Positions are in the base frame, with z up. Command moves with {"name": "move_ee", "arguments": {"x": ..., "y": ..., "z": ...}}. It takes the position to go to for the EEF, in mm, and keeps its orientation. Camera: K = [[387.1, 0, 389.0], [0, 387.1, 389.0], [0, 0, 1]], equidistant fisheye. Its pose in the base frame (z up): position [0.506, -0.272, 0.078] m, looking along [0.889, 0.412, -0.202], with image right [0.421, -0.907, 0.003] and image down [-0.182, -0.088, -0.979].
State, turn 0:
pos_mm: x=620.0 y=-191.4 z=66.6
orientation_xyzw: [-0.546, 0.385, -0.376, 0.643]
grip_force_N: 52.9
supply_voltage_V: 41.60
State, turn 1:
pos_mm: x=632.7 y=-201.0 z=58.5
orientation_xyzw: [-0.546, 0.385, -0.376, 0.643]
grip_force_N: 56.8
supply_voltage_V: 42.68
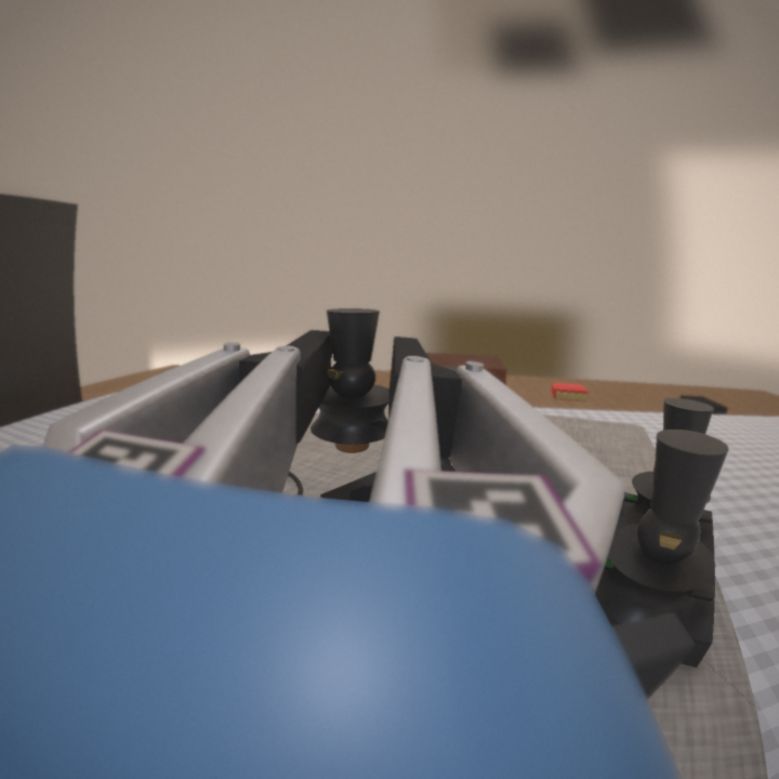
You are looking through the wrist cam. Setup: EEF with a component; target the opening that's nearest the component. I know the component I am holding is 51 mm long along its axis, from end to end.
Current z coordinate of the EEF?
58.5 mm
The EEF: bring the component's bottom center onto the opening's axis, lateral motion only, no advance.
{"name": "move_ee", "arguments": {"x": 630.1, "y": -209.7, "z": 58.5}}
